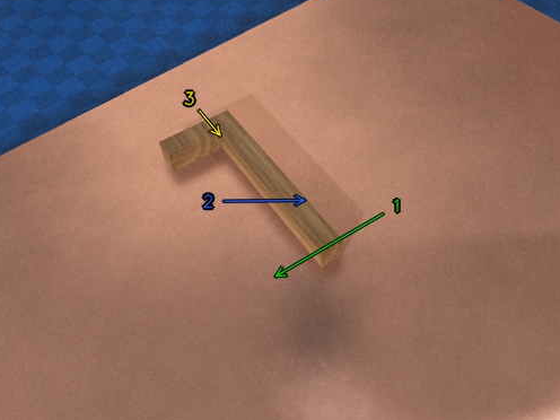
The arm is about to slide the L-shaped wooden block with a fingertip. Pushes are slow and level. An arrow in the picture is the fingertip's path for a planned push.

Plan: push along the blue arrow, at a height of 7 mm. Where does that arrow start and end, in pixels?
From (224, 201) to (304, 200)

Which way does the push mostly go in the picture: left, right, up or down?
right

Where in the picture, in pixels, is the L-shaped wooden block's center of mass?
(252, 173)

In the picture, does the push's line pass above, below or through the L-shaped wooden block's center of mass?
Below it

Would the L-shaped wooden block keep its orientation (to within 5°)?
No
